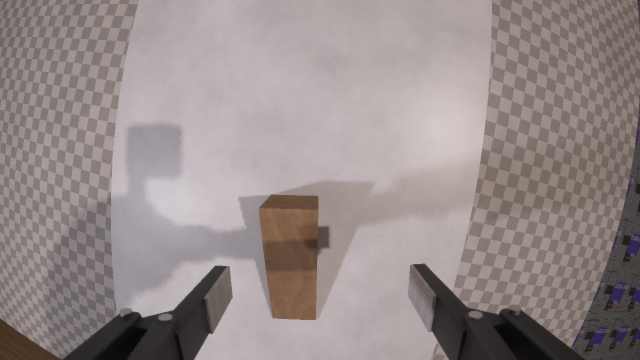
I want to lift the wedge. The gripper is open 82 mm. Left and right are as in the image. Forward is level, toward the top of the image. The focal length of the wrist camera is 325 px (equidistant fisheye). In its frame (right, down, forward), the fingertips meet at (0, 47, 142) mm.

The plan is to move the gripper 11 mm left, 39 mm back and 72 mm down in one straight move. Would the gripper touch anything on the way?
No

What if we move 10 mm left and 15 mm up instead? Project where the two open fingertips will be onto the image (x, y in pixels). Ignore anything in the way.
(201, 294) and (395, 295)

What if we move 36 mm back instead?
(238, 345) and (401, 343)

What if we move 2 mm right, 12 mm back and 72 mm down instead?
(262, 255) and (383, 254)

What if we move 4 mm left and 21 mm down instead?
(234, 265) and (391, 264)

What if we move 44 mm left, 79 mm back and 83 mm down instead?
(212, 325) and (315, 330)

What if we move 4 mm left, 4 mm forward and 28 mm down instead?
(236, 253) and (389, 252)
